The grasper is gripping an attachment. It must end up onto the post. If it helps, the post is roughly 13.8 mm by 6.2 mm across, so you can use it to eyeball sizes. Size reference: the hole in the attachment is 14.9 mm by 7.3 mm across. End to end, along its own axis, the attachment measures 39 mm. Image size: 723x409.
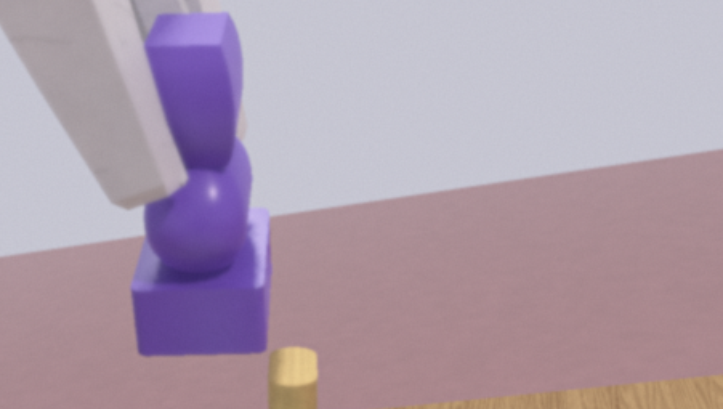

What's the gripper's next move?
Swing the attachment's tail end 2° right and 11° away from the camera, pivoting on its leading end. Shift the attachment 11.0 mm right and 11.9 mm towards the camera. Then push it straight on.

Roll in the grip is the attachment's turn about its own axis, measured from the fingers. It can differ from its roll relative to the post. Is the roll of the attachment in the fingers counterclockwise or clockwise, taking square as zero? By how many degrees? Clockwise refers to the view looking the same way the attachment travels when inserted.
9° counterclockwise

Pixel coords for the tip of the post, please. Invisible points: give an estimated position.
[292, 365]

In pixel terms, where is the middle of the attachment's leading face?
[209, 309]

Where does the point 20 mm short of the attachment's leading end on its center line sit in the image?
[198, 175]

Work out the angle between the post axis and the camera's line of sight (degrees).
69

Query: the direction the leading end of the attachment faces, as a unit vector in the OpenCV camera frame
[0.03, 0.90, 0.44]

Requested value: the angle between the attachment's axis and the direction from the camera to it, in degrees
61

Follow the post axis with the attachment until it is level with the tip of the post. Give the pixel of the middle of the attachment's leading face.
[209, 336]

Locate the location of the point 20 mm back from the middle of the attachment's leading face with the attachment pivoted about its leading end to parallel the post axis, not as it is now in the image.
[205, 166]

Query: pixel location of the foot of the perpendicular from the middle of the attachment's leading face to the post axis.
[292, 336]
